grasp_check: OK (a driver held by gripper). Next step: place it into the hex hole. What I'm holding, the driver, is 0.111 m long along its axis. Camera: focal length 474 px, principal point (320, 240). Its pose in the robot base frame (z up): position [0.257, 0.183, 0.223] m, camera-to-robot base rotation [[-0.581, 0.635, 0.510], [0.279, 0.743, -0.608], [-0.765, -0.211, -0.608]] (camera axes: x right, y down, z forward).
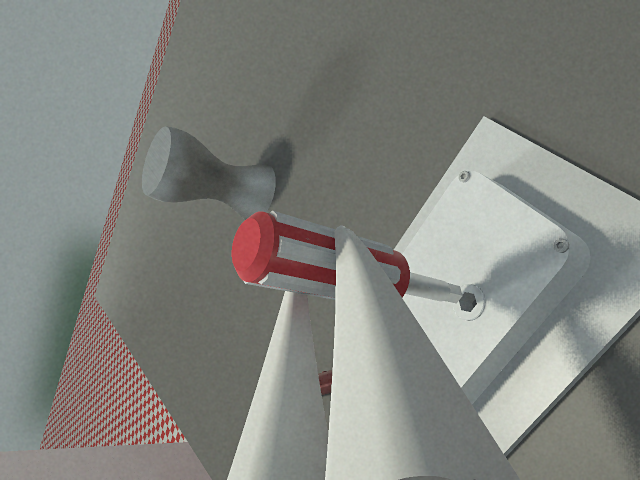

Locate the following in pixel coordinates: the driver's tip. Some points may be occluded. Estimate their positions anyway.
(454, 294)
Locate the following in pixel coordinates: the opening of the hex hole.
(467, 301)
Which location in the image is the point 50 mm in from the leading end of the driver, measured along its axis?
(379, 276)
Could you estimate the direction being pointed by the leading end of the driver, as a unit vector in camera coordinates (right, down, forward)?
[0.77, 0.21, 0.61]
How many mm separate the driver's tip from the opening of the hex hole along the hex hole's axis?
7.5 mm
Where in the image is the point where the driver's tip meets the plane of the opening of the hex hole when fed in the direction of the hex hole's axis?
(464, 296)
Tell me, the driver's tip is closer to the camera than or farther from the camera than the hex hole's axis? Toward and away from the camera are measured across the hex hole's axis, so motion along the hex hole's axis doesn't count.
farther
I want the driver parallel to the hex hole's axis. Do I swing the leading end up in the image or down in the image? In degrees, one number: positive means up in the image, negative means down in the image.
0
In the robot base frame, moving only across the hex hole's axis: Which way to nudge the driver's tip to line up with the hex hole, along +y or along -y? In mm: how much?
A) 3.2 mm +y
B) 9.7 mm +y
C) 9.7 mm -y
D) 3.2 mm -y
A
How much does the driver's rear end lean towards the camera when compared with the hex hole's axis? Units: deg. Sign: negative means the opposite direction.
0
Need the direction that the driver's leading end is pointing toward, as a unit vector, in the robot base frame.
[0.00, 0.00, -1.00]
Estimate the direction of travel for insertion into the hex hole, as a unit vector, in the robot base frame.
[0.00, 0.00, -1.00]
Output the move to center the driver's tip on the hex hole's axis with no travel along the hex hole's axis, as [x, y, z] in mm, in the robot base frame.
[-0.1, 3.2, 0.0]
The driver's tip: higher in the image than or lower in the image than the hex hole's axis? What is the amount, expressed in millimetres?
higher, 2.2 mm
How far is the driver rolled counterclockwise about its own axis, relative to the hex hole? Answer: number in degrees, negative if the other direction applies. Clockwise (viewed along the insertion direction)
0
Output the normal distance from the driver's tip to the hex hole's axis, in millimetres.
3.2 mm
